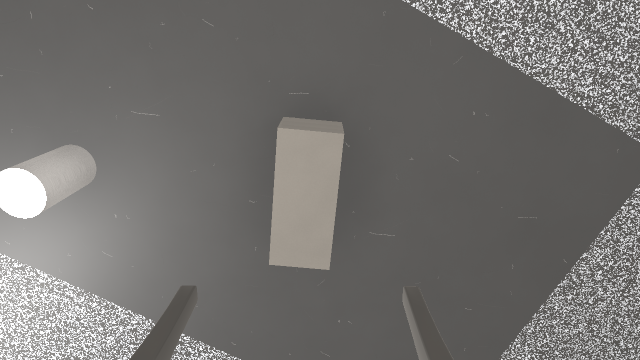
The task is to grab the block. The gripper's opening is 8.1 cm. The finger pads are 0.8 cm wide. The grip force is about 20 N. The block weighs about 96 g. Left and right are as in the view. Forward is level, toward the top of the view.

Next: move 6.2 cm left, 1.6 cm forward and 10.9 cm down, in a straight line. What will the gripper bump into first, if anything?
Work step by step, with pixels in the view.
Path of the gripper's tip: (299, 293) to (209, 174)
Height above the table: 11.8 cm to 0.9 cm
After 9.7 cm, a finger hits the block at (296, 199).
Answer: The block
